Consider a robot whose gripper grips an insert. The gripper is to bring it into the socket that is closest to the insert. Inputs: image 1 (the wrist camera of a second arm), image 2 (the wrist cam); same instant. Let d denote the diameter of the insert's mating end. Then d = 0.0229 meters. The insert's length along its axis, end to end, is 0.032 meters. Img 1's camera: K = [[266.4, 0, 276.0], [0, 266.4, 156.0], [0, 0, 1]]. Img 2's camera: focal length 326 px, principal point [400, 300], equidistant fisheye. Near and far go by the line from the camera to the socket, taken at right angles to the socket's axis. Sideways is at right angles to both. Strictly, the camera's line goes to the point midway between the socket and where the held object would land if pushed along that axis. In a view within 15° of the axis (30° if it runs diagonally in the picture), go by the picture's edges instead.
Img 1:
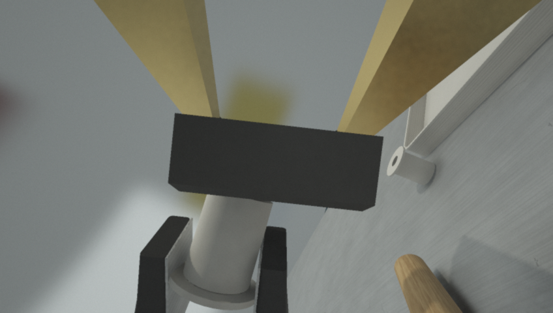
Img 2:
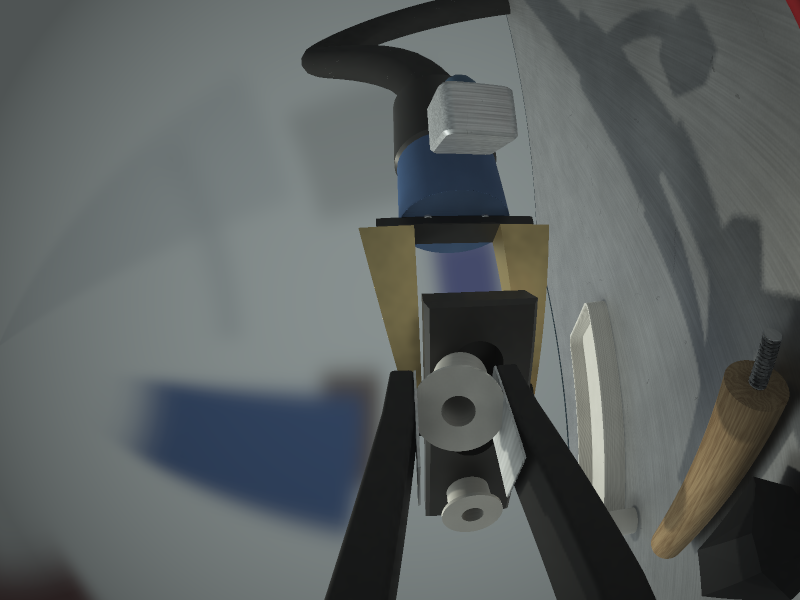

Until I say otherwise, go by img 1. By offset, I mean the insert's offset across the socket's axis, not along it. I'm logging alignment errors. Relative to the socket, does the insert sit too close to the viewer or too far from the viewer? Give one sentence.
It sits too far from the viewer.

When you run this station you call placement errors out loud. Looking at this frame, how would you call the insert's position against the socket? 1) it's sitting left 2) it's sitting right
1

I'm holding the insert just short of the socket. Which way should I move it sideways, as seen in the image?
Right.

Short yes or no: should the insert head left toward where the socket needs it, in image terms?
No

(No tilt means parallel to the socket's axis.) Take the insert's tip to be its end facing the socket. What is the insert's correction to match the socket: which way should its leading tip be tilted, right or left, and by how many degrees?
Left, 10 degrees

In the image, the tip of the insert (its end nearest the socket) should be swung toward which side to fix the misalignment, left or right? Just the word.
left

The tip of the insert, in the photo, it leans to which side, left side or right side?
right

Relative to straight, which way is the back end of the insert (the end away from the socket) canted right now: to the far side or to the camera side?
Camera side
